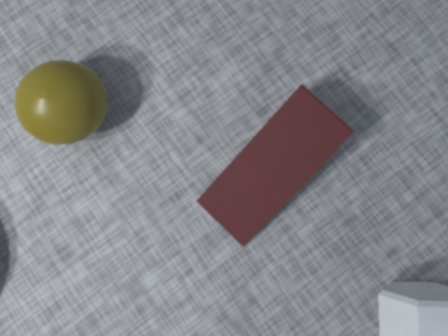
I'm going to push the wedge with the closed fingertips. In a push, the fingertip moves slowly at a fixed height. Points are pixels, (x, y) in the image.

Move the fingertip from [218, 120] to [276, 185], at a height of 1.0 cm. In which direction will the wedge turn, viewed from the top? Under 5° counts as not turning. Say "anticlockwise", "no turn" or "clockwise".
anticlockwise
